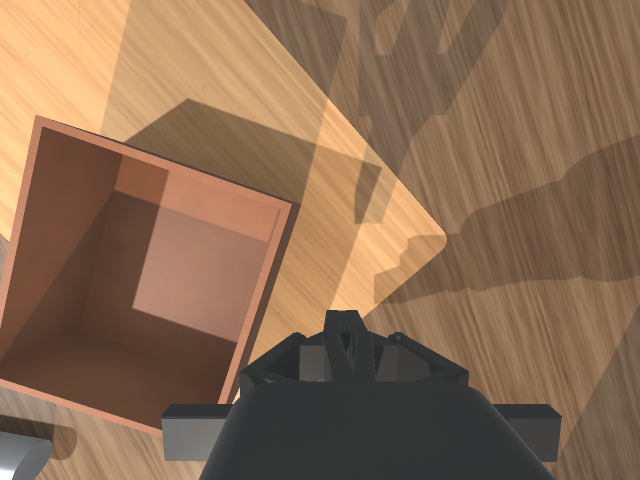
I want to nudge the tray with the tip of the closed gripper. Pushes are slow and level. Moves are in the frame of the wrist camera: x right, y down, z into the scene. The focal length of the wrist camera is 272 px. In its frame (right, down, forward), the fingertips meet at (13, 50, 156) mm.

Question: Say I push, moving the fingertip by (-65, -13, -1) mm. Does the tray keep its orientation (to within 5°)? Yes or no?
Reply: Yes

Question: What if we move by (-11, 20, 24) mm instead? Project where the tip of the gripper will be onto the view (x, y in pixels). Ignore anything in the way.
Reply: (323, 344)

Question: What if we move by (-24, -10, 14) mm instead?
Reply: (301, 304)

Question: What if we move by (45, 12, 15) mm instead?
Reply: (411, 338)
